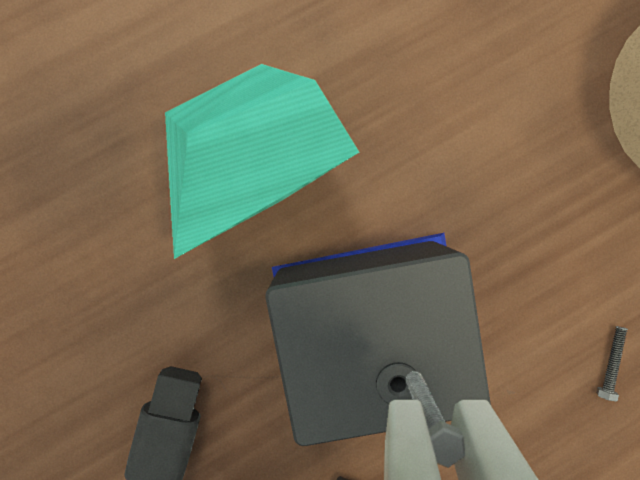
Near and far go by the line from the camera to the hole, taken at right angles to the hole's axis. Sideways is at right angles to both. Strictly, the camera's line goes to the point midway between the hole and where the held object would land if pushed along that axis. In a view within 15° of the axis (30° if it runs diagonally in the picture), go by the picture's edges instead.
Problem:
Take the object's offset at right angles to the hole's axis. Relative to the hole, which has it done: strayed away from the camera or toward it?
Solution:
toward

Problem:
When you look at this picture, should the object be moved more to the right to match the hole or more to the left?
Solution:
left

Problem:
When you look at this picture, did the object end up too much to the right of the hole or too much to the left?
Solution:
right
